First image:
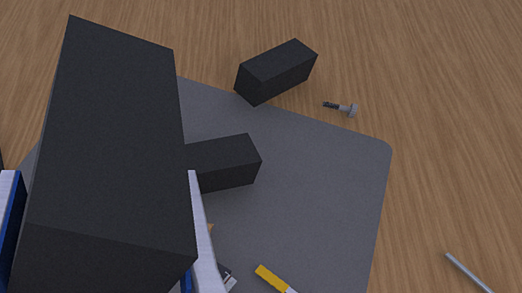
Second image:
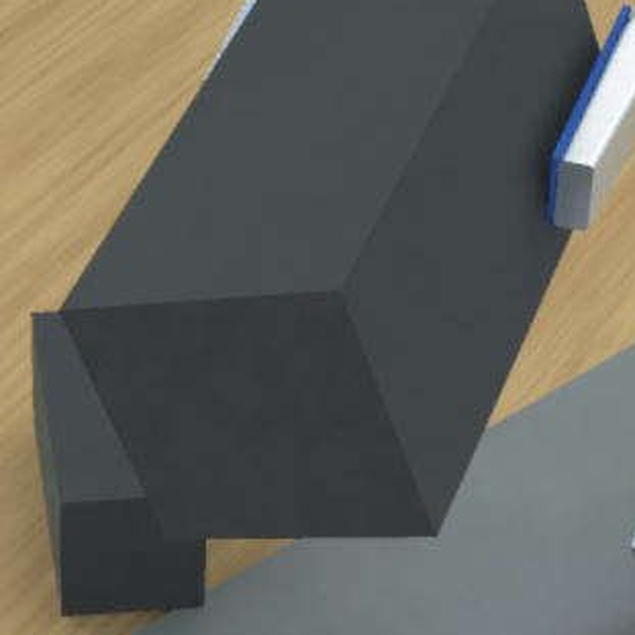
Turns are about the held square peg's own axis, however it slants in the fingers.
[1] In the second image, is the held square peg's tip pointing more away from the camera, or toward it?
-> Toward
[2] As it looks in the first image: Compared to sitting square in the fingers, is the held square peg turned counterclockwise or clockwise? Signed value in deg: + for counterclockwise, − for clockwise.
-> -20
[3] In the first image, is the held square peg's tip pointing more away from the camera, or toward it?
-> Away
